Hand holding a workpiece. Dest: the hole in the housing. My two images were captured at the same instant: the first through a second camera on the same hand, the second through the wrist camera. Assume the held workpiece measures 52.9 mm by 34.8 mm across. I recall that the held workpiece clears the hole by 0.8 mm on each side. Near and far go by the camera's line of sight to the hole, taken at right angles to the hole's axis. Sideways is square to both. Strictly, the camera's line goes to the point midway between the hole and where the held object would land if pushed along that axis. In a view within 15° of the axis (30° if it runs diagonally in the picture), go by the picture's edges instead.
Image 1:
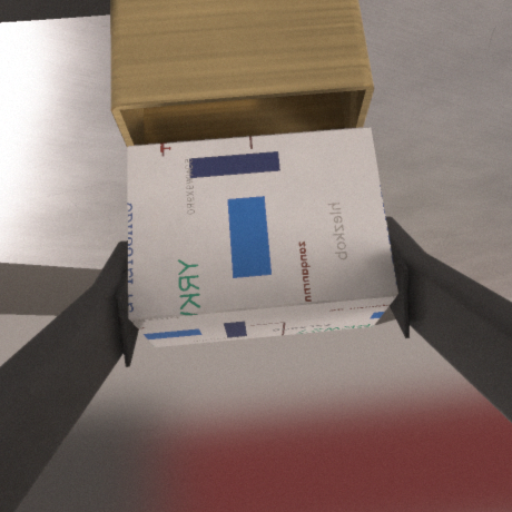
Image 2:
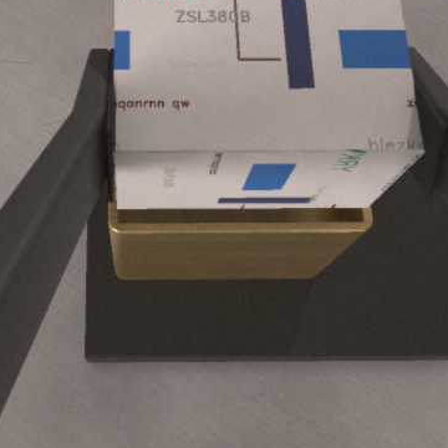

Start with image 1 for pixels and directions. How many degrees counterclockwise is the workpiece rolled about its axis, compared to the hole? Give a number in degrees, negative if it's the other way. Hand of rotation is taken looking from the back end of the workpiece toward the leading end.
0
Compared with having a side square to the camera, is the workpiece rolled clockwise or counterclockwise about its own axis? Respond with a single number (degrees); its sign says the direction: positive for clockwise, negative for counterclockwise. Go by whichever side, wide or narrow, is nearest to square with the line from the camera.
1
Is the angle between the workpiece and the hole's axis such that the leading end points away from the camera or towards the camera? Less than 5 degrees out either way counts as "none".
none
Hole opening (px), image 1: (246, 134)
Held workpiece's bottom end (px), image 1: (251, 166)
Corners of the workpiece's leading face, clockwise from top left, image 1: (127, 145), (370, 126), (353, 183), (150, 200)
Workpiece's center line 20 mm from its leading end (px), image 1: (258, 247)
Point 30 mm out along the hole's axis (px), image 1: (256, 254)
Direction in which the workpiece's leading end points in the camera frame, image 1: [-0.09, -0.90, 0.42]
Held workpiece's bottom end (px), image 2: (237, 131)
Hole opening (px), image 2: (236, 144)
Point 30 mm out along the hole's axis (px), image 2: (253, 93)
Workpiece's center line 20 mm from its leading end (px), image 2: (249, 96)
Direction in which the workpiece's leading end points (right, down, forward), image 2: [-0.01, 0.41, 0.91]
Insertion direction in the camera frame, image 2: [0.00, 0.41, 0.91]
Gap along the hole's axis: 8 mm
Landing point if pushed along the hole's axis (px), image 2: (233, 144)
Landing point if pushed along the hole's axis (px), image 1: (248, 134)
